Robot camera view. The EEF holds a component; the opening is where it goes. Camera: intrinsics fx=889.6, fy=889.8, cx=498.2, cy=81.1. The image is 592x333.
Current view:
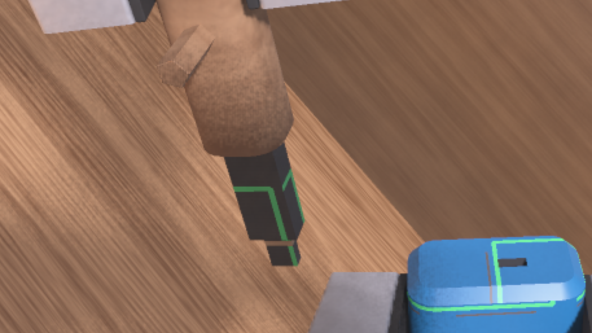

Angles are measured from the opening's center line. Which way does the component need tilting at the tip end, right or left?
Left

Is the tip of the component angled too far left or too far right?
Too far right

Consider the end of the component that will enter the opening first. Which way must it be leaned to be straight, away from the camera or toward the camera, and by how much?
Toward the camera, 6°

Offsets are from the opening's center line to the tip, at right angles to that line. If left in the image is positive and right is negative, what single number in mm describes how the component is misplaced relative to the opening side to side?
+30 mm

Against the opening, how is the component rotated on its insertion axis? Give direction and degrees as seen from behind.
Clockwise 11°

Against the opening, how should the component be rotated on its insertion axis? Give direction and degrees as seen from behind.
Anticlockwise 11°

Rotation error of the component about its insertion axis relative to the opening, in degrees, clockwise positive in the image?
+11
